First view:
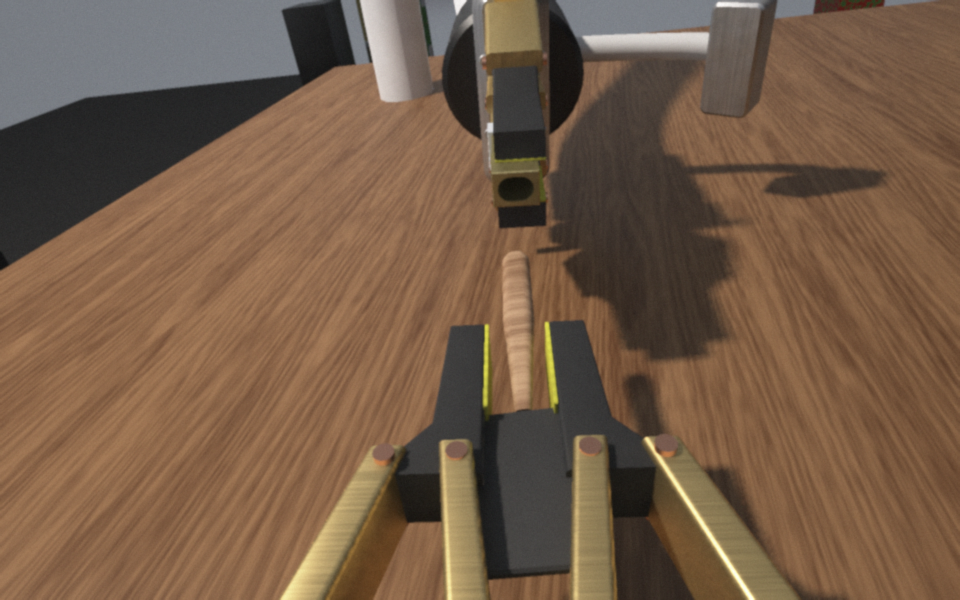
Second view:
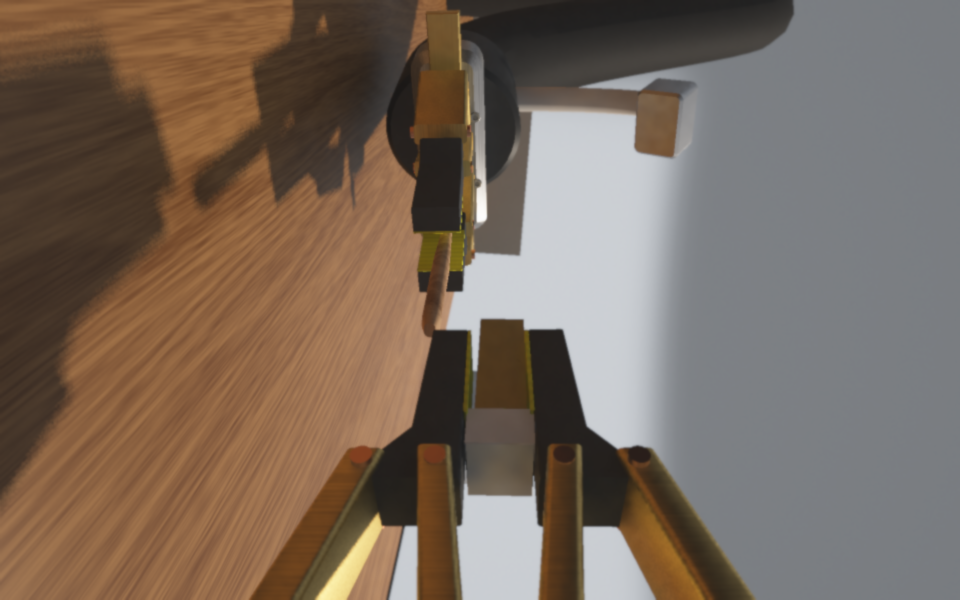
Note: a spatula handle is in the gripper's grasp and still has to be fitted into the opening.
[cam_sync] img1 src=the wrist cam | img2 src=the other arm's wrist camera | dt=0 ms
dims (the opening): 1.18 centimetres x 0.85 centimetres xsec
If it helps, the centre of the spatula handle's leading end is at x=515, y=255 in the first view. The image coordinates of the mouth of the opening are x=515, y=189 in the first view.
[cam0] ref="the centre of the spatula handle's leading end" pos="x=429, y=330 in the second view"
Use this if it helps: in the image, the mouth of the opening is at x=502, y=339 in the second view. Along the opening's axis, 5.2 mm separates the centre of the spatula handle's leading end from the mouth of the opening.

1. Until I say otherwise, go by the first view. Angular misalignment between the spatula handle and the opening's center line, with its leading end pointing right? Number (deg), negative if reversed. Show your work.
Leading end at x=515, y=255
50 mm back along its center line: x=520, y=349
If it were straight, that would be at x=520, y=349
The difference has a component of 0.0 px right
At about 3.75 px/mm, that's 0.0 / 3.75 = 0.0 mm
Its back end leans asin(0.0 / 50) = 0° that way
Answer: 0
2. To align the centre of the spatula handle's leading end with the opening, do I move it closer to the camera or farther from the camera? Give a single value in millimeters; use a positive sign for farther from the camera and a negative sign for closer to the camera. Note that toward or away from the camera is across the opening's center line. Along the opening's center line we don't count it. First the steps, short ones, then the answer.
The first view: leading end at x=515, y=255, opening at x=515, y=189
The second view: leading end at x=429, y=330, opening at x=502, y=339
Let g be the gap along the axis, d the offset away from the first view's camera, and s the offset to the right in the first view
s ≈ -1.4 mm
In the first view it looks 21.9 mm out along the axis: 0.4 g + 0.92 d + 0.01 s = 21.9
In the second view it looks 2.2 mm out along the axis: 0.63 g + 0.77 s = 2.2
Solving: g = 5.2 mm, d = 21.6 mm
Answer: -21.6
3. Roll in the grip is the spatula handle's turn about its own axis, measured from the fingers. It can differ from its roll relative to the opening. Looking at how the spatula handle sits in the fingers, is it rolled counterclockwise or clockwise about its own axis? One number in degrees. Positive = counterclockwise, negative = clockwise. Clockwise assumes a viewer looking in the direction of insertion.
6
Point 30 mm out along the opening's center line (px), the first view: x=518, y=232
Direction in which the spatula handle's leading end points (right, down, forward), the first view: [0.02, -0.56, 0.83]
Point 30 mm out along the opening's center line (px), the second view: x=503, y=281
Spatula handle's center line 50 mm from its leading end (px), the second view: x=444, y=245
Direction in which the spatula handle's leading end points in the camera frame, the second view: [-0.04, 0.58, -0.81]
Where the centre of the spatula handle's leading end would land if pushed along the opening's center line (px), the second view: x=427, y=341
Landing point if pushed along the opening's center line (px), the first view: x=515, y=248
